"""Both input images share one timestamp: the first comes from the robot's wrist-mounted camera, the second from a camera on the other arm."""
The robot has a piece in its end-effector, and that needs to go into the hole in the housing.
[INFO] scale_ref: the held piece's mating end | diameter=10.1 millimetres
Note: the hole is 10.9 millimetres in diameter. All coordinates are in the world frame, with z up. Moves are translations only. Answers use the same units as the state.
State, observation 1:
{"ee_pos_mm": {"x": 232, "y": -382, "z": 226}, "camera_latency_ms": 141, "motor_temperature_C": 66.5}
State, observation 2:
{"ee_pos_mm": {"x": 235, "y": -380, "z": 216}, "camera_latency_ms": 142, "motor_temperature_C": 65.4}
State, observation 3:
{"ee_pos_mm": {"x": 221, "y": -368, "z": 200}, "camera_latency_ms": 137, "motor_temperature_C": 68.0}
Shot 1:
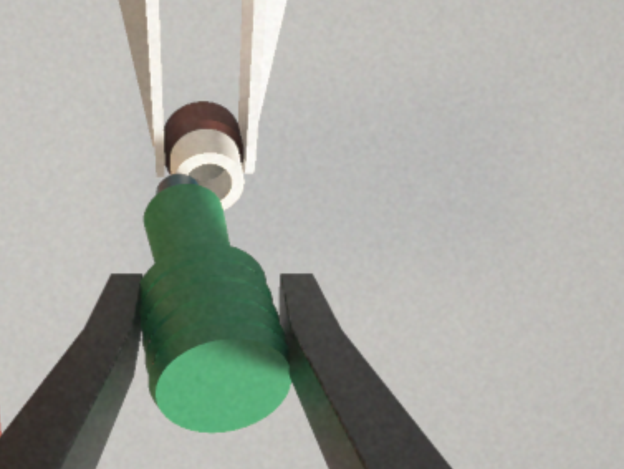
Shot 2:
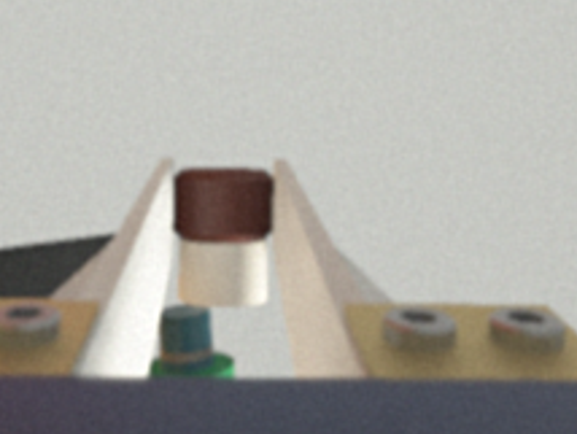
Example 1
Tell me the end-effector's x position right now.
221 mm
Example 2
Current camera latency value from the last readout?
137 ms
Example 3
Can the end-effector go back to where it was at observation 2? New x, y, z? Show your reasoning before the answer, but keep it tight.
Now at {"x": 221, "y": -368, "z": 200}
Move by {"x": 14, "y": -12, "z": 16}
x: 221 + 14 = 235
y: -368 - 12 = -380
z: 200 + 16 = 216
Answer: {"x": 235, "y": -380, "z": 216}
